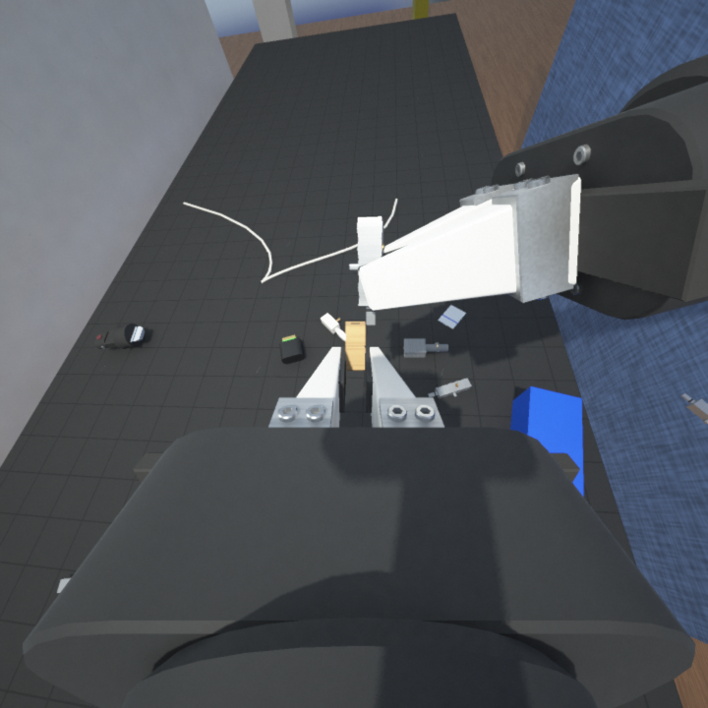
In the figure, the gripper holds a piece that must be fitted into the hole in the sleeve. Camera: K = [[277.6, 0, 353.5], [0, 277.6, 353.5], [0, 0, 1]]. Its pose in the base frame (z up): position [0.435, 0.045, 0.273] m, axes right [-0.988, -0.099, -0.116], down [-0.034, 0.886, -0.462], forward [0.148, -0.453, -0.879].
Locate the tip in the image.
[370, 324]
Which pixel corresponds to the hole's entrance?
[355, 323]
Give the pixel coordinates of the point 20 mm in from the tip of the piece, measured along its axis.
[370, 277]
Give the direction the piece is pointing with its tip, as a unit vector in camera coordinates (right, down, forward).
[0.02, 0.93, 0.36]
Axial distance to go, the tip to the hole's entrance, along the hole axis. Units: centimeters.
0.28 cm
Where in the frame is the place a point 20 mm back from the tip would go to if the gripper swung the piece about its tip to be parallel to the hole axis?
[372, 277]
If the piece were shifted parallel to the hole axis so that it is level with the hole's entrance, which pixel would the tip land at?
[370, 330]
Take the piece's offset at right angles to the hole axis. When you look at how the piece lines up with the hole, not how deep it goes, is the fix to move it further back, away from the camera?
Yes
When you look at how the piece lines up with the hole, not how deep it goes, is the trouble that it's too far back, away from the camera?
No
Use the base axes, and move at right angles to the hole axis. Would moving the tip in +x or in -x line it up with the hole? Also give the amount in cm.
0.81 cm +x
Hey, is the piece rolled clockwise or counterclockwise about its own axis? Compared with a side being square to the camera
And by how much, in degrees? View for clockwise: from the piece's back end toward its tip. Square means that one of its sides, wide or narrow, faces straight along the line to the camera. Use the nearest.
Can't tell exactly from this view: somewhere between 44° clockwise and 11° counterclockwise. A closer look or another angle would help.
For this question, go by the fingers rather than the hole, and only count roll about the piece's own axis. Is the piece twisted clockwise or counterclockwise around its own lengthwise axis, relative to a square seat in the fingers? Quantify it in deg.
Hard to tell from this view: somewhere between 44° clockwise and 11° counterclockwise. A closer look or another angle would help.
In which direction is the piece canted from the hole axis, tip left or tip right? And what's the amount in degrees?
1° right
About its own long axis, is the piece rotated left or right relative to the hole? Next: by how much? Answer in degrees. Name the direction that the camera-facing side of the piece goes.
Hard to tell from this view: probably between 43° left and 12° right. A closer look or another angle would help.
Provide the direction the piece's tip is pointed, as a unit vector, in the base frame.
[0.00, 0.66, -0.75]
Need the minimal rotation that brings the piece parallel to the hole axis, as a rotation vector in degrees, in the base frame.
[-3, -1, -1]
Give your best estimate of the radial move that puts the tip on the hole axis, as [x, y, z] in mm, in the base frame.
[8.1, -6.8, -5.1]
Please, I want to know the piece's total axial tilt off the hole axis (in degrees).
4
